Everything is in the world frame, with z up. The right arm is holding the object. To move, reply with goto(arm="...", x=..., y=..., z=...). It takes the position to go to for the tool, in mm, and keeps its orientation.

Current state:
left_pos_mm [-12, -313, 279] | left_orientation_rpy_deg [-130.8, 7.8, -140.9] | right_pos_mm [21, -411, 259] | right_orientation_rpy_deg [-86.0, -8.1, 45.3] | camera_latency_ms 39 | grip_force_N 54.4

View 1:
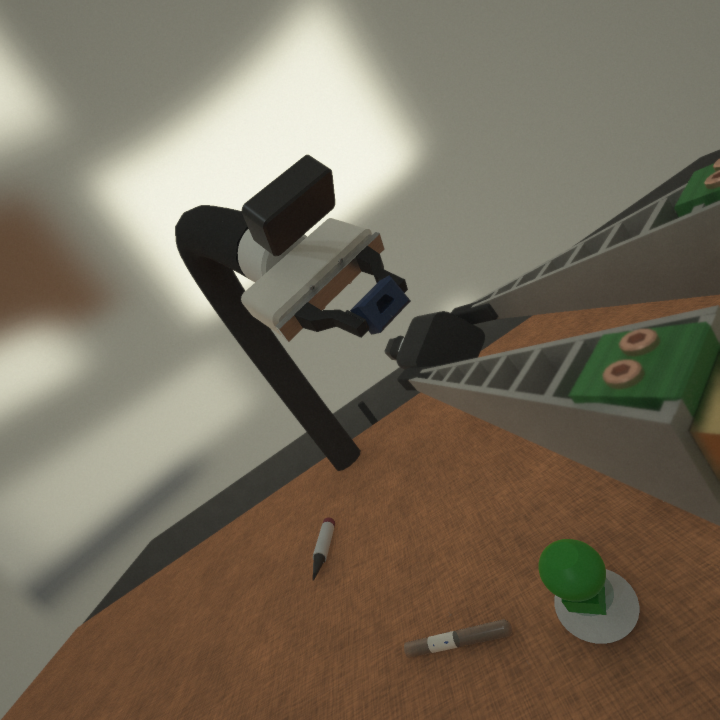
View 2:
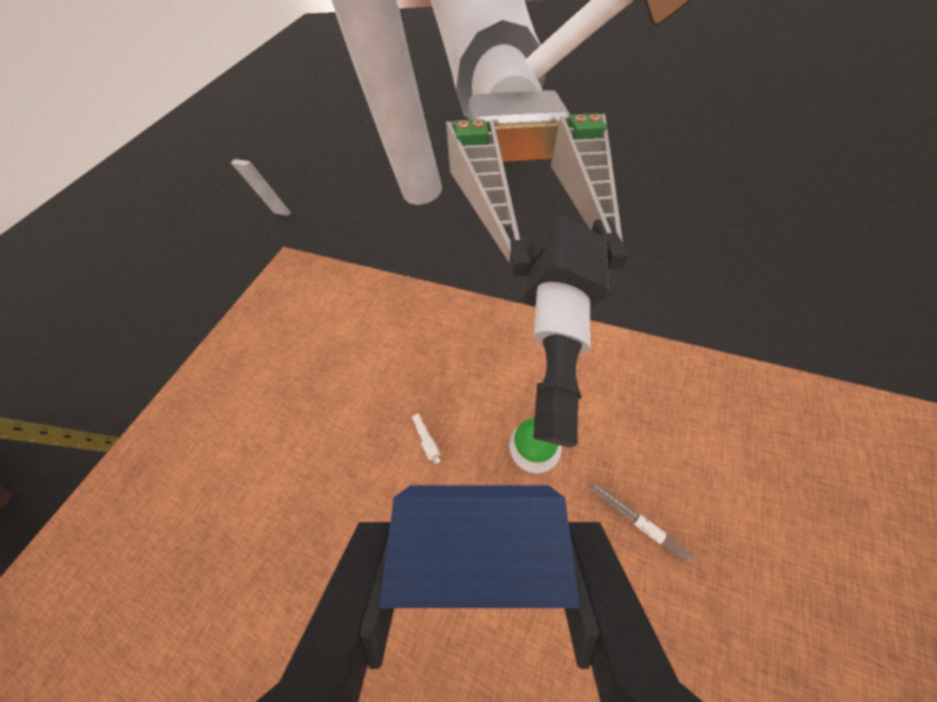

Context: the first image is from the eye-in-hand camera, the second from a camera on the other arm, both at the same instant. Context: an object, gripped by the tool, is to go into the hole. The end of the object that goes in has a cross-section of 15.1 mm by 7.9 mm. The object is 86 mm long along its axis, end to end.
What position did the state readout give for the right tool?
[21, -411, 259]
